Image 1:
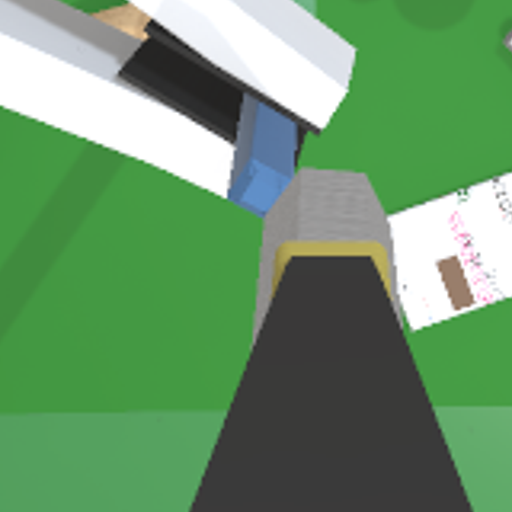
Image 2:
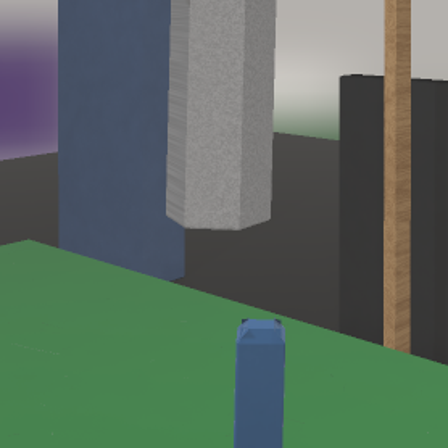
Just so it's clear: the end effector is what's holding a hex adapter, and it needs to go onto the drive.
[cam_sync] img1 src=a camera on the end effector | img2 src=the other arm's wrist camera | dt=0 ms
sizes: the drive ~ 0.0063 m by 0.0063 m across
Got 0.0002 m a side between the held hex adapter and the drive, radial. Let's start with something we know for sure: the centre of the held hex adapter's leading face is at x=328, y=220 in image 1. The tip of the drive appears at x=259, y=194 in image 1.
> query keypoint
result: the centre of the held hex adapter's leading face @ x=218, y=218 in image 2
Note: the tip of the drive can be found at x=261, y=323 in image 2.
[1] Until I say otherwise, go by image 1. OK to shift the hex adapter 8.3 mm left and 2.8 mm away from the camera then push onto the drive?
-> No. Turn the hex adapter 26 degrees clockwise, as seen from its rear end. Then make that move, and guide it straight on.
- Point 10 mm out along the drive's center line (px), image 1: x=255, y=230
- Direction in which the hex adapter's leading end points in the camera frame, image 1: [-0.01, -0.25, 0.97]
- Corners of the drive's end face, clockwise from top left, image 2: x=242, y=316, x=280, y=317, x=281, y=331, x=241, y=330
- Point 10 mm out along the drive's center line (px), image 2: x=263, y=248
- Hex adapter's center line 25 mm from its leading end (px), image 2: x=222, y=37
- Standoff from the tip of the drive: 12.4 mm
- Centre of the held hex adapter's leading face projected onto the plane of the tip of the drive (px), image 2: x=215, y=307
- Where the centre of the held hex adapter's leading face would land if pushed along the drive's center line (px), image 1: x=327, y=177
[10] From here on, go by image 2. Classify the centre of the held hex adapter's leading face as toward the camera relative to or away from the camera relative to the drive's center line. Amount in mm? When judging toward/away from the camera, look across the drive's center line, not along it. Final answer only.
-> Away, 6.2 mm
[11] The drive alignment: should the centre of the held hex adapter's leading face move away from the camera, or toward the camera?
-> Toward
